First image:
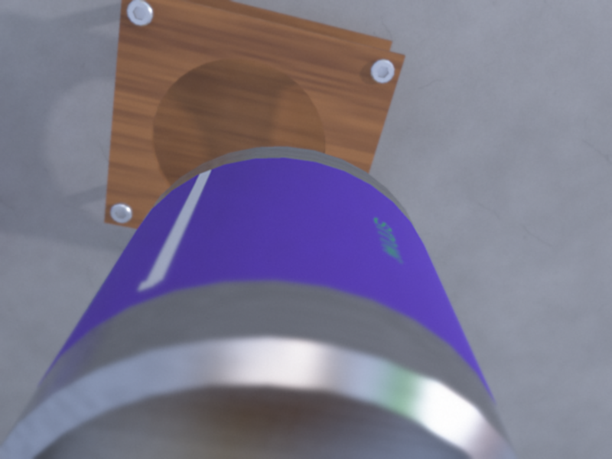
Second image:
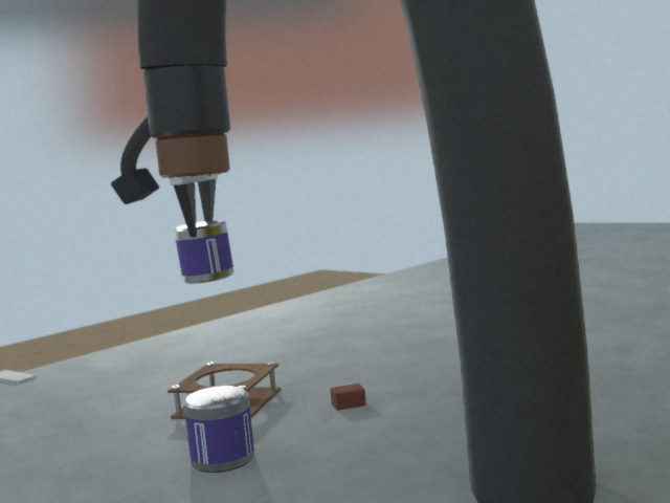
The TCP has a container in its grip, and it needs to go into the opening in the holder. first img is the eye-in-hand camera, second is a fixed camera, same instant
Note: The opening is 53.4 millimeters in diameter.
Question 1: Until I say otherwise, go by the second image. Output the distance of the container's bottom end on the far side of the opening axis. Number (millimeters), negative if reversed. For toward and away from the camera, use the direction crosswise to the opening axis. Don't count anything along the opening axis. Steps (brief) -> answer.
The second image: leading end at (208, 278), opening at (225, 376)
The first image: leading end at (279, 282), opening at (239, 147)
Let g be the gap along the axis, d the offset away from the second image's camera, and s the offset to the right in the second image
s ≈ -5.3 mm
In the second image it looks 89.6 mm out along the axis: 0.96 g + 0.28 d = 89.6
In the first image it looks 11.4 mm across the axis (right is positive): 0.88 d + 0.48 s = 11.4
Solving: g = 88.7 mm, d = 15.8 mm
Final answer: 15.8

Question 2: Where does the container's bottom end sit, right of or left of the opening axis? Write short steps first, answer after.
Leading end at (208, 278), opening at (225, 376)
Gap along the axis ≈ 88.7 mm
Pushed straight in, it lands at (219, 372)
Its miss has a component of 5.9 px left
Scale that way ≈ 1.11 px/mm
Offset = 5.9 / 1.11 = 5.3 mm
Final answer: left

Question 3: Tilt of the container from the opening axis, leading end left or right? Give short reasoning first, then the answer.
Leading end at (208, 278)
30 mm back along its center line: (203, 245)
If it were straight, that would be at (205, 245)
The difference has a component of 2.0 px left
At about 1.13 px/mm, that's 2.0 / 1.13 = 1.8 mm
Its back end leans asin(1.8 / 30) = 3° that way, so its leading end points right
Final answer: right

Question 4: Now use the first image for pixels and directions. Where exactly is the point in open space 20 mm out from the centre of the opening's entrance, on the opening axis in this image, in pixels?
(233, 171)

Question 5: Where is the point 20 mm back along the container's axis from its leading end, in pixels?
(274, 360)

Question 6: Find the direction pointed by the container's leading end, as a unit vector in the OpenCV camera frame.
[-0.01, -0.42, 0.91]

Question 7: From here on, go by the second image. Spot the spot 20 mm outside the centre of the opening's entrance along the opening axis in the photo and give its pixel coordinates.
(223, 355)

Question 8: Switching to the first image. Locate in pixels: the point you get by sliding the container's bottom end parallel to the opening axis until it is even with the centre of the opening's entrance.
(284, 119)
